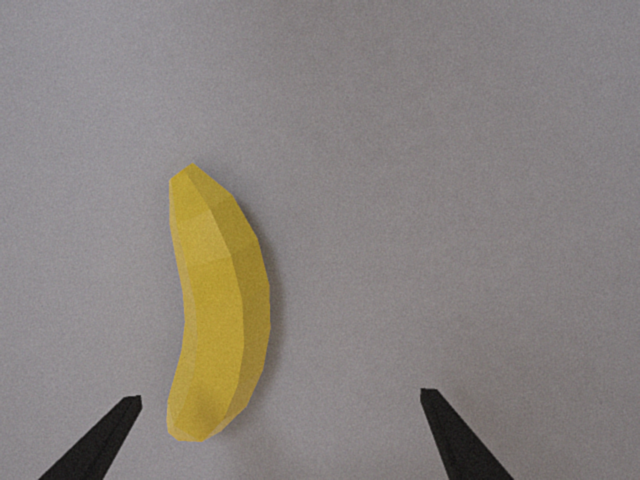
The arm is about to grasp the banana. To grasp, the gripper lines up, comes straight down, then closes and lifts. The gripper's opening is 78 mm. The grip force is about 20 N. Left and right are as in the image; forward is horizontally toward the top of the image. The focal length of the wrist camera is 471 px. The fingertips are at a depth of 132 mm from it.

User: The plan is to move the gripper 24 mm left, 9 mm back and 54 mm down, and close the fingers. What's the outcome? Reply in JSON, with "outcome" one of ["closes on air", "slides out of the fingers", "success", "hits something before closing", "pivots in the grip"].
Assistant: {"outcome": "success"}
